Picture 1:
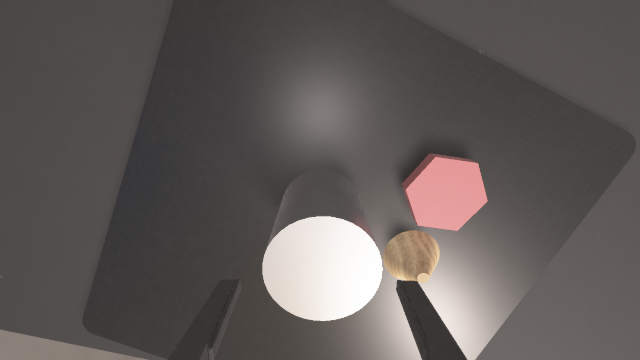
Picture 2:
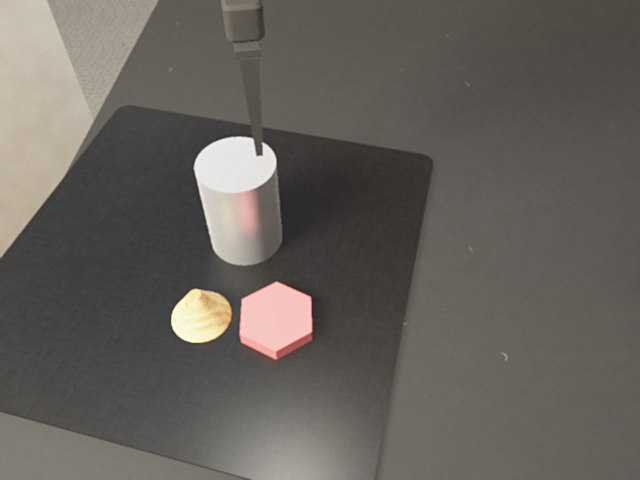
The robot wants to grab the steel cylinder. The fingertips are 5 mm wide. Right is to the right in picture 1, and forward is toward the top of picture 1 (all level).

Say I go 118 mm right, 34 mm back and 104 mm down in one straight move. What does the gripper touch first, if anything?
The steel cylinder
